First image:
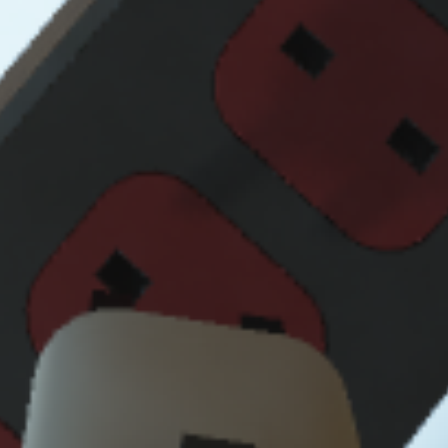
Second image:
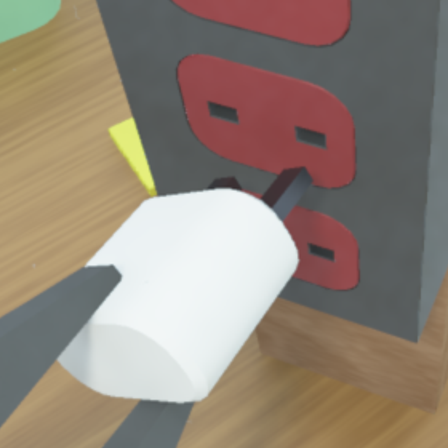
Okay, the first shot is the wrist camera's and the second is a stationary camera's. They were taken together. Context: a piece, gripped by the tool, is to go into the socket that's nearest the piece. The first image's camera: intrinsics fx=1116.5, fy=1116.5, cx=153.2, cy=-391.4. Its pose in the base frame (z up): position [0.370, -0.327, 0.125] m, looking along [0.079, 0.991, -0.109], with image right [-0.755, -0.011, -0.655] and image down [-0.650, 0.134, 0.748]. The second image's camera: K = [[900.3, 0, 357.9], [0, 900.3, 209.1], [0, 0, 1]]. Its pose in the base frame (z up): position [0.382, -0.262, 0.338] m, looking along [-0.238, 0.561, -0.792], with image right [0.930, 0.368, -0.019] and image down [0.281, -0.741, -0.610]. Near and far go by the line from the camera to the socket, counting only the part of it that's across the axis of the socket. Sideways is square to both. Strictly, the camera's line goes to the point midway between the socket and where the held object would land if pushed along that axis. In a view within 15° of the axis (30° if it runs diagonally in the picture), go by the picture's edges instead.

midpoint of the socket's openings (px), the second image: [266, 125]
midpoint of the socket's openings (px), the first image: [176, 327]
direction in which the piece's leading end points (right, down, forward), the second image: [0.44, -0.65, 0.62]
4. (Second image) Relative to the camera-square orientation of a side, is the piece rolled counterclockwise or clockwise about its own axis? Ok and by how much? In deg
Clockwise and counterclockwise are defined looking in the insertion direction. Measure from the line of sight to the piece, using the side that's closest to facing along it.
clockwise, 29°
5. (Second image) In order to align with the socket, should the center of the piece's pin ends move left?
yes
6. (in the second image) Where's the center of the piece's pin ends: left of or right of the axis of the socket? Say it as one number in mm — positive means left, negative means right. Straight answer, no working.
-5.6
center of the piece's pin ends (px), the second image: [263, 178]
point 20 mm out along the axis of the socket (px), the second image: [226, 189]
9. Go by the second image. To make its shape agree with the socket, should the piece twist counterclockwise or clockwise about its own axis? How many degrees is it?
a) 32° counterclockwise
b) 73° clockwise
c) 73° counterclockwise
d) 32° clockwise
d
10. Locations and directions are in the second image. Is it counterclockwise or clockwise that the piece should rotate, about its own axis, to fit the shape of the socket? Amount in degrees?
clockwise, 32°
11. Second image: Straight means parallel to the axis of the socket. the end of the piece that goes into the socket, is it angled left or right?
right
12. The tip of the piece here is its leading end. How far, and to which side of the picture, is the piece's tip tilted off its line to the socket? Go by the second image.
7° to the right
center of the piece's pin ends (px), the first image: [185, 315]
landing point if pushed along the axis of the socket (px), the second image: [282, 145]
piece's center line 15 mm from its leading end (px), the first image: [188, 386]
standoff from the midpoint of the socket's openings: 10.5 mm
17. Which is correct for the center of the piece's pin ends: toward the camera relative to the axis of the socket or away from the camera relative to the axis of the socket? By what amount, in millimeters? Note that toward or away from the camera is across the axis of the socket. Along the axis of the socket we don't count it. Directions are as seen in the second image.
away, 3.5 mm
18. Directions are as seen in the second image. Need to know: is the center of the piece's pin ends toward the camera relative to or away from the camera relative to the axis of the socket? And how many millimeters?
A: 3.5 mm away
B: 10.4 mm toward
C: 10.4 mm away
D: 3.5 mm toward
A
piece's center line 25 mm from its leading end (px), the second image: [202, 253]
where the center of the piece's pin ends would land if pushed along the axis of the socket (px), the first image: [182, 282]
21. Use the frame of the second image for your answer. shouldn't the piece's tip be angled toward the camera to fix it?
yes
